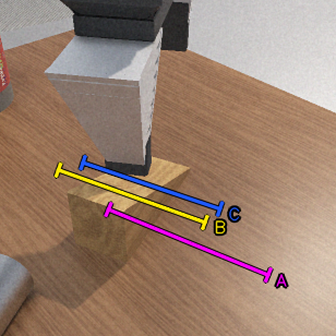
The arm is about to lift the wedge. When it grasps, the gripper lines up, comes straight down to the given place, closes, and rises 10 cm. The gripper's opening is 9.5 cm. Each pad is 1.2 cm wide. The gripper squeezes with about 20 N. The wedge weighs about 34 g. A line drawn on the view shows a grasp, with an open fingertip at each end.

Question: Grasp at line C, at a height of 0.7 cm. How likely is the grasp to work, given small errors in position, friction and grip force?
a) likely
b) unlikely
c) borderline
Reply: a
